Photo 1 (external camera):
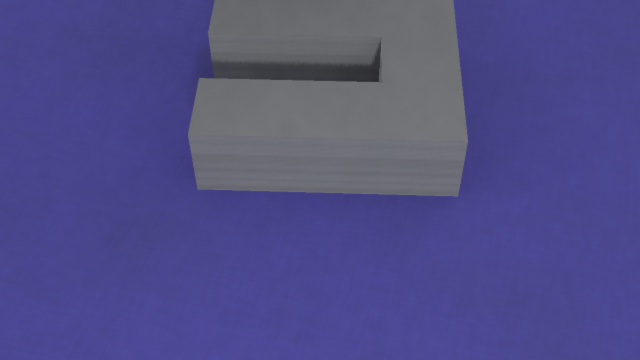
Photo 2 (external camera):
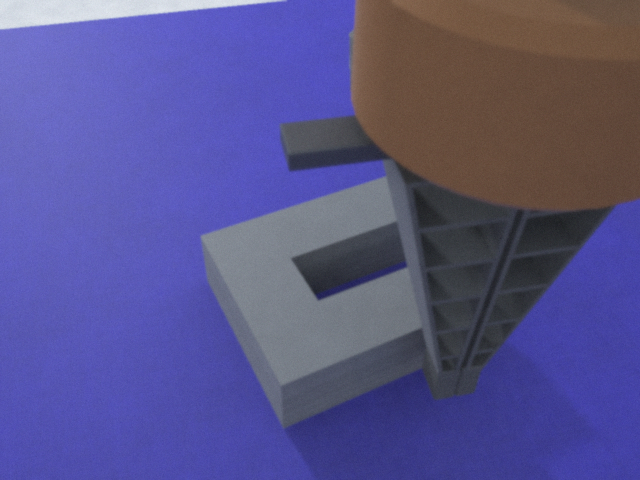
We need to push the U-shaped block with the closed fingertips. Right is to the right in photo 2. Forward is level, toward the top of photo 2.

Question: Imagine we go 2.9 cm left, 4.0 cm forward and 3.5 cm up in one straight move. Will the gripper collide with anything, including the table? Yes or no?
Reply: Yes
